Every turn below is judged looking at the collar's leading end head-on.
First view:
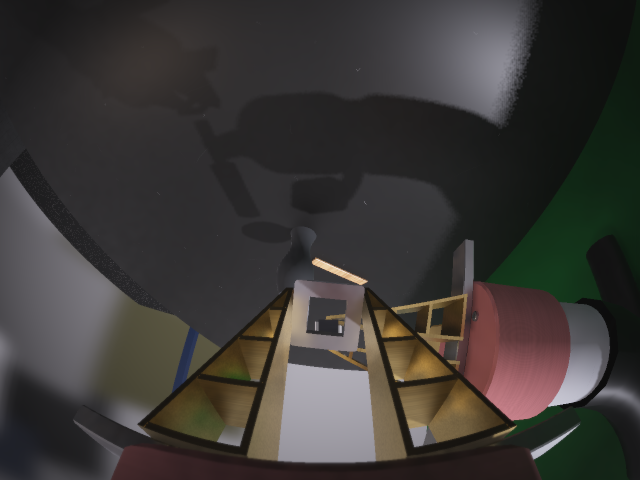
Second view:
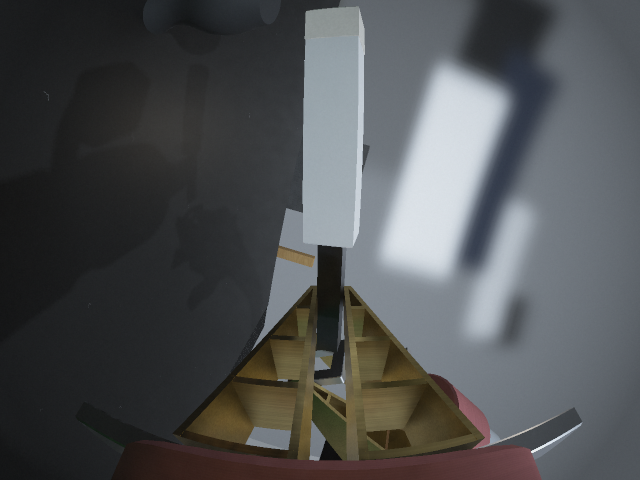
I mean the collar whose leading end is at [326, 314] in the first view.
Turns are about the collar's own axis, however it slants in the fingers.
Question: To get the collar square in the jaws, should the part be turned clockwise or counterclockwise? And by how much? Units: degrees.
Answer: Clockwise, 6°
